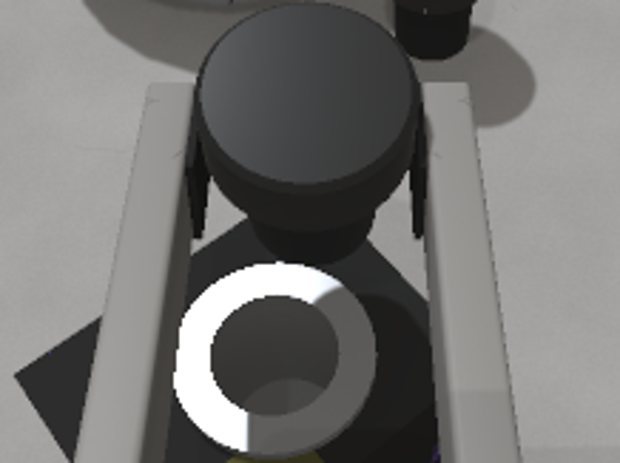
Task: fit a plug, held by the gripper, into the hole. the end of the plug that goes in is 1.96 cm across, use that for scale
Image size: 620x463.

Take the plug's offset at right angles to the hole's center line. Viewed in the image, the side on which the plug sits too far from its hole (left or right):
Right

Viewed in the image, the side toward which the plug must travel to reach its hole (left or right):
Left

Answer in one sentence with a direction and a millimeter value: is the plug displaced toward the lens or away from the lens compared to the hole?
It is displaced 12.8 mm away from the lens.

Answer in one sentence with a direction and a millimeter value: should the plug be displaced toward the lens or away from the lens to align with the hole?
It should be displaced 12.8 mm toward the lens.

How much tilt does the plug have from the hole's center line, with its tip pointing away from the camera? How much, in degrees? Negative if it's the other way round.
7

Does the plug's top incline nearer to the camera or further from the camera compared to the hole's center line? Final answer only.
Nearer

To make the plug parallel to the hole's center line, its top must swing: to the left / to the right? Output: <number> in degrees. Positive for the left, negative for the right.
1

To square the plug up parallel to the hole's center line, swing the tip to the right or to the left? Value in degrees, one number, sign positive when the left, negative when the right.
-1

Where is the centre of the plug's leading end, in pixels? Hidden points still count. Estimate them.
(312, 207)

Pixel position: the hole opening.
(274, 353)

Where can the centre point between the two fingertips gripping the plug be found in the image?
(309, 119)

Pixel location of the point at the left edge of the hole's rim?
(209, 363)

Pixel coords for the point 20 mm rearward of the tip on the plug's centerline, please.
(309, 142)

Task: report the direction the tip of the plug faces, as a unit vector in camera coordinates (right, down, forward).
[0.00, 0.52, 0.85]

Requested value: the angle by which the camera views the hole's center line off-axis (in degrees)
25

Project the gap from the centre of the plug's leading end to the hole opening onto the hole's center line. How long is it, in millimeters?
19.4 mm

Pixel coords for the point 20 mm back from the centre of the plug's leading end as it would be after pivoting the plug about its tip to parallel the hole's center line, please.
(304, 126)

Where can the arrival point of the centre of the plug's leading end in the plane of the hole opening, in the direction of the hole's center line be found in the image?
(318, 271)

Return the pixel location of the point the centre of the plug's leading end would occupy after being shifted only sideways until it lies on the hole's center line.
(263, 293)
